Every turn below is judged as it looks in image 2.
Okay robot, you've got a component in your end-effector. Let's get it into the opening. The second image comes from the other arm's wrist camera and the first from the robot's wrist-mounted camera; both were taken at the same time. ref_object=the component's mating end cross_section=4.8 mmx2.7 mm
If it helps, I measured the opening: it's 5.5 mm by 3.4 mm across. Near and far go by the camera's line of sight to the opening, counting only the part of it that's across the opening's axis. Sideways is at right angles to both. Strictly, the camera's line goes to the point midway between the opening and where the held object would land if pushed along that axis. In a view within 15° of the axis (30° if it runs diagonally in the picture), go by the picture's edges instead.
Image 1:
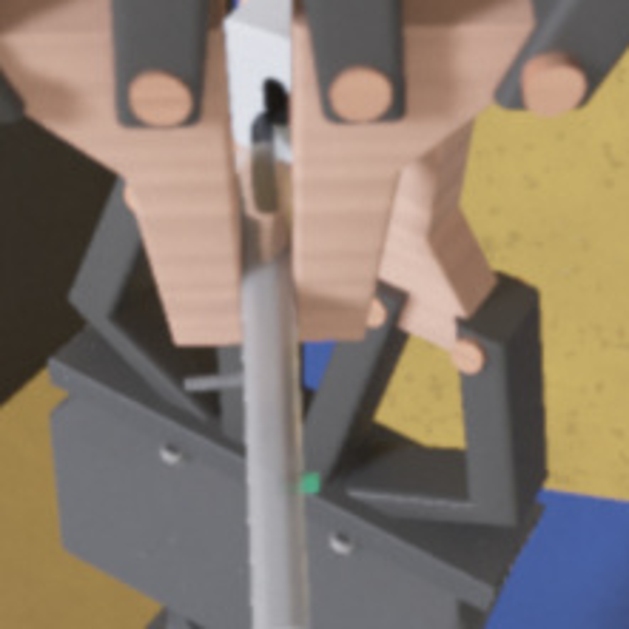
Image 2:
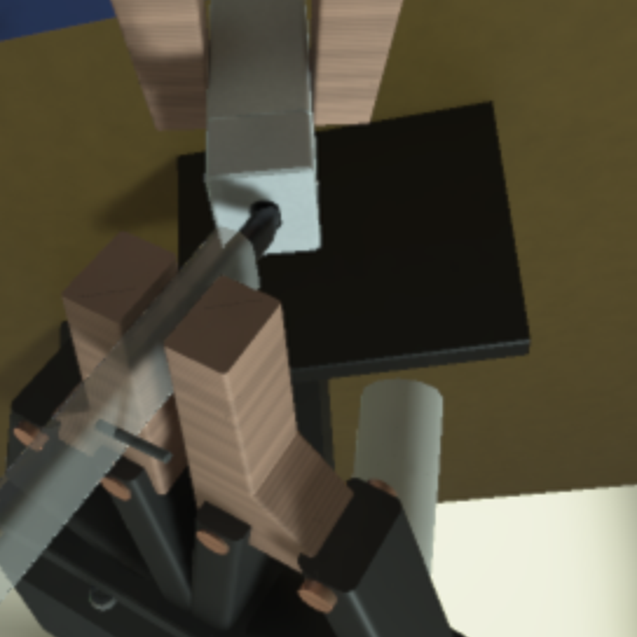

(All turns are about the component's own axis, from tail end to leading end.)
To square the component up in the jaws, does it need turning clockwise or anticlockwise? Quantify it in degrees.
clockwise, 5.8°
